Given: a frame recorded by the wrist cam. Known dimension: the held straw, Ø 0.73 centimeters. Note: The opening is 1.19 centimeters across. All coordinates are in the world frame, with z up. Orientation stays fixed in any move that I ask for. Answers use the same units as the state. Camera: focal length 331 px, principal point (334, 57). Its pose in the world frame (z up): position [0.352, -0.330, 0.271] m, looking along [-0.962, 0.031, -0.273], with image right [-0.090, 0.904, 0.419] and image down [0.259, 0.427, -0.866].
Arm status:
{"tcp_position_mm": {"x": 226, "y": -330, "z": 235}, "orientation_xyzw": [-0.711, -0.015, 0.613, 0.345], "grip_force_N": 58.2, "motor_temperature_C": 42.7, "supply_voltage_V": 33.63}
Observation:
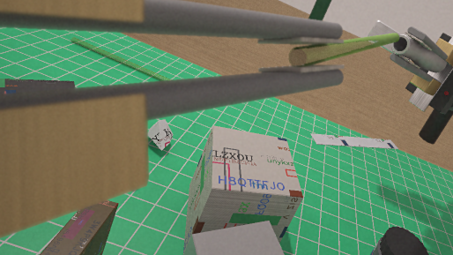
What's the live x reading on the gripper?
226
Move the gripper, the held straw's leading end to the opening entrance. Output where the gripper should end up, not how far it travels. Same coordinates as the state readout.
{"x": 219, "y": -322, "z": 231}
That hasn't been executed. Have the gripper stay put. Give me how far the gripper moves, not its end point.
{"x": 0, "y": 0, "z": 0}
